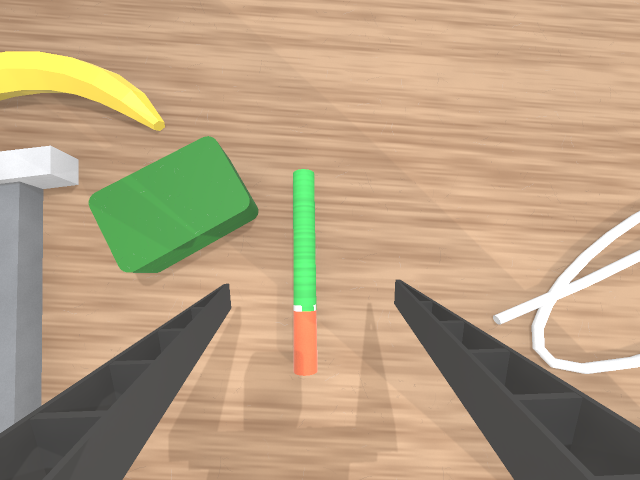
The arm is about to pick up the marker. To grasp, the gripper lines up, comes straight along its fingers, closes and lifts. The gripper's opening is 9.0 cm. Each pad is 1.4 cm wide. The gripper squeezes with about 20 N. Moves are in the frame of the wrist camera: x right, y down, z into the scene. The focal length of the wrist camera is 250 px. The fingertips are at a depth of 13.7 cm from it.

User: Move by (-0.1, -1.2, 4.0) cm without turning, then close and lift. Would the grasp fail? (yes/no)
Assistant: no

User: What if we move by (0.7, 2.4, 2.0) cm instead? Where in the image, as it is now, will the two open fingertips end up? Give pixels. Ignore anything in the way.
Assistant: (253, 327) and (397, 323)

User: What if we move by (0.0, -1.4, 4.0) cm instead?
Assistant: (250, 263) and (377, 261)

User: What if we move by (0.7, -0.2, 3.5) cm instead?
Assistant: (258, 281) and (389, 278)

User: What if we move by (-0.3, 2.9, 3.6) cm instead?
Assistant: (245, 326) and (375, 322)

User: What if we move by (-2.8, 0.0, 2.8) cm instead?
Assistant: (203, 286) and (340, 283)
